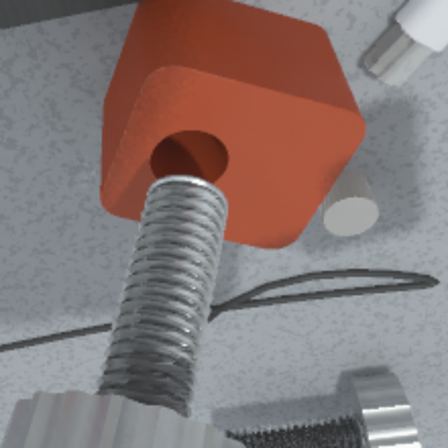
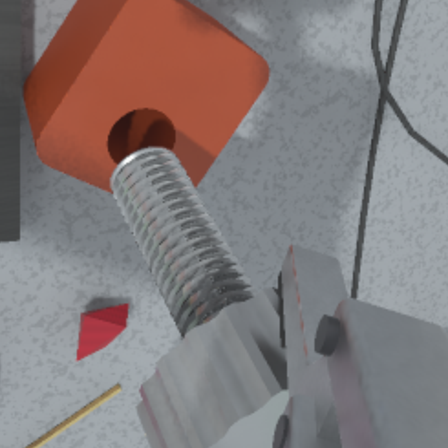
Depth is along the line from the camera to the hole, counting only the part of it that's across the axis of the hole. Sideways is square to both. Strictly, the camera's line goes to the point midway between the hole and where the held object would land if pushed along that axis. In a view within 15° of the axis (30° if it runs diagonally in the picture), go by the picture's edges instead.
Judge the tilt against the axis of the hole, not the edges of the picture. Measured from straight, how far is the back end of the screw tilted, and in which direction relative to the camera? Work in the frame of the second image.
18°, away from the camera
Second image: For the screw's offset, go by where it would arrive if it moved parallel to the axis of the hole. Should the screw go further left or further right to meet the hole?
right
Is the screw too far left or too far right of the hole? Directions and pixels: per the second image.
left
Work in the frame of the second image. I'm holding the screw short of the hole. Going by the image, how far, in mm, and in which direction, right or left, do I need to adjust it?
3.9 mm, right
